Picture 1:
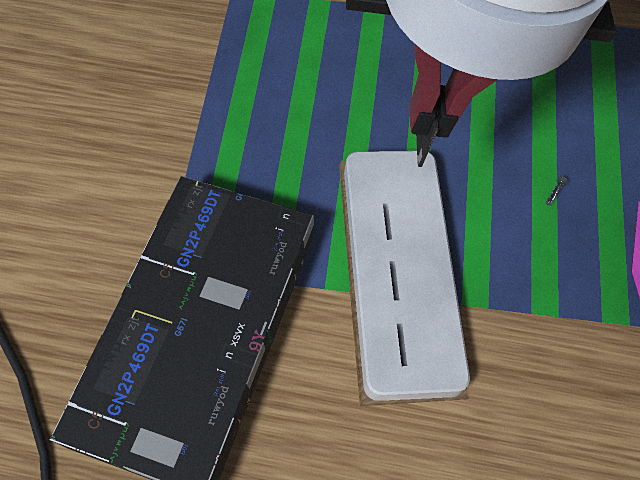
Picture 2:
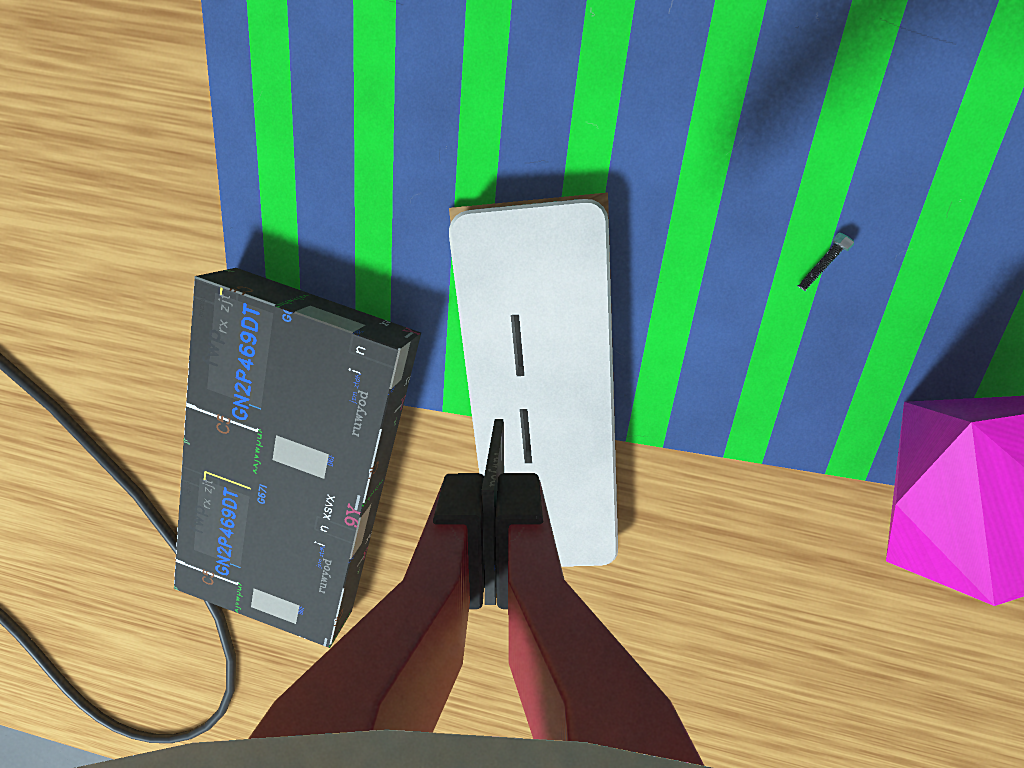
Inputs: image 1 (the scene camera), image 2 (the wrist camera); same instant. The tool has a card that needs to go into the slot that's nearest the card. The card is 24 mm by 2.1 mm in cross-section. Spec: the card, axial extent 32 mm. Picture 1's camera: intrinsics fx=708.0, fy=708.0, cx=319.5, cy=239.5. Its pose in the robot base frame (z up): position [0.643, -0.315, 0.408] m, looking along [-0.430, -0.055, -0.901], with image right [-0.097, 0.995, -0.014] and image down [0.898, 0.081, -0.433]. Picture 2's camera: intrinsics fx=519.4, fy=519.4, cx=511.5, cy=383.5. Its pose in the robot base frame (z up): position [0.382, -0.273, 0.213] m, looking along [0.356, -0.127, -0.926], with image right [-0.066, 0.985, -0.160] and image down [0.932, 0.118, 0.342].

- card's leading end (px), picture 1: (418, 147)
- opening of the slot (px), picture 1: (387, 221)
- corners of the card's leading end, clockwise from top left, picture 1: (415, 127), (419, 127), (421, 167), (417, 166)
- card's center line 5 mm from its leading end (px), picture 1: (421, 141)
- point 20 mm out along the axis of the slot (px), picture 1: (392, 205)
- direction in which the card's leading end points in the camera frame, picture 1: [-0.11, 0.46, 0.88]
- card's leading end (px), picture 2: (499, 466)
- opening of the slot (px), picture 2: (517, 346)
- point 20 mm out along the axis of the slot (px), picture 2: (514, 361)
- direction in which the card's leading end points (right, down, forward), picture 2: [0.04, -0.32, 0.95]
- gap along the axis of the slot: 89.5 mm
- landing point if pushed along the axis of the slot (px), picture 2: (521, 356)
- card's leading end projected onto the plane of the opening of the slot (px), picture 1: (390, 227)

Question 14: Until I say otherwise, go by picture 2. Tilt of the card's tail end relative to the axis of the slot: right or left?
right

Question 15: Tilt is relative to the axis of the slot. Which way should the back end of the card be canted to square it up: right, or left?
It should be canted left.

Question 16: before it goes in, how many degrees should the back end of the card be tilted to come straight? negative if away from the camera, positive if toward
-2°

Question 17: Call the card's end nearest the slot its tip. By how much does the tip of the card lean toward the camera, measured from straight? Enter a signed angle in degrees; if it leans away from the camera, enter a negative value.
-2°

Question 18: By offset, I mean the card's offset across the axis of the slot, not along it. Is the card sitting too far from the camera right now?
Yes

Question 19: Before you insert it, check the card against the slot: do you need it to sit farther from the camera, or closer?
Closer

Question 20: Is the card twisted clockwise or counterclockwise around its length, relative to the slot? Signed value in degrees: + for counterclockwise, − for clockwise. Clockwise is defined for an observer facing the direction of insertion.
-5

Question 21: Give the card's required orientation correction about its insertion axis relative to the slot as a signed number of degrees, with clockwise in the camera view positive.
-5°

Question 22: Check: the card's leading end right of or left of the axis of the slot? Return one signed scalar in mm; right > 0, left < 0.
2.5

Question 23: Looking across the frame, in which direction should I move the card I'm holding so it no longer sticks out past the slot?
To the left.

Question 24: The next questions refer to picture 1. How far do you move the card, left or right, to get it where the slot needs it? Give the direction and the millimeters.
2.9 mm left

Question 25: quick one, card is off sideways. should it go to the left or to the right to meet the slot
to the left
